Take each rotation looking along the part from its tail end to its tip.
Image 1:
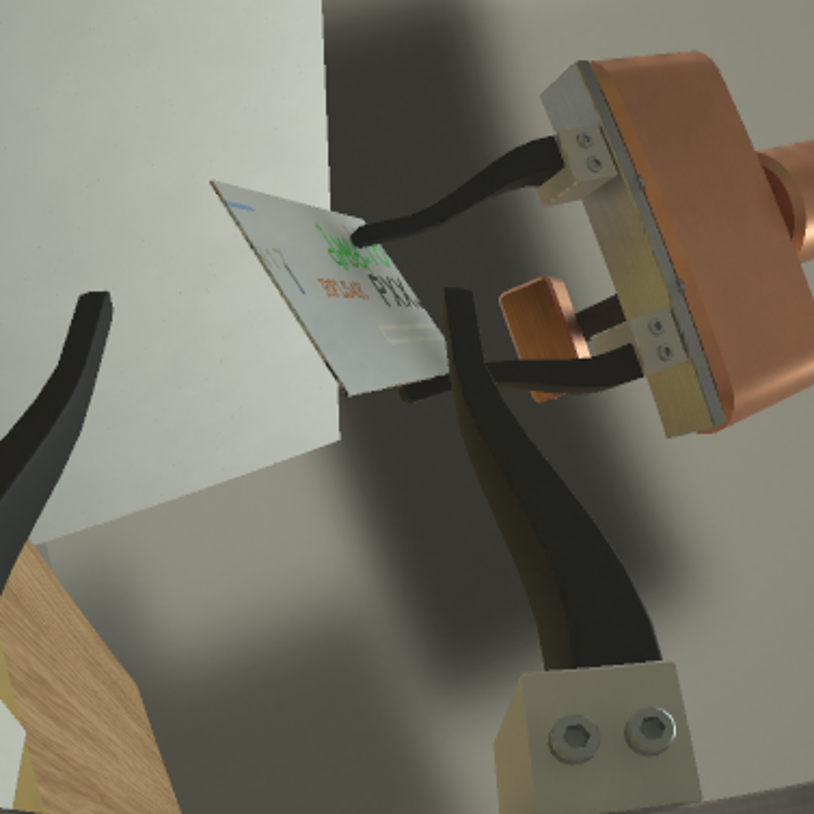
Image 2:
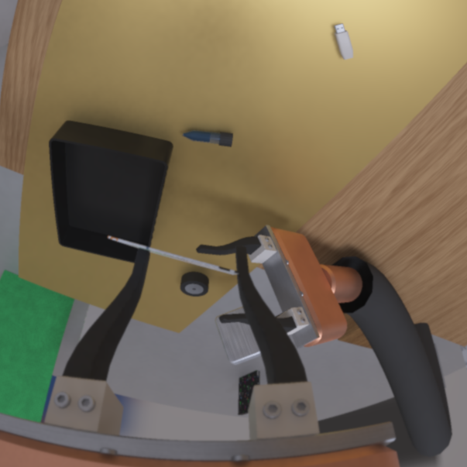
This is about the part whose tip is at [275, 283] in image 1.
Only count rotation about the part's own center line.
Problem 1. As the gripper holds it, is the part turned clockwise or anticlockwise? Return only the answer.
Clockwise
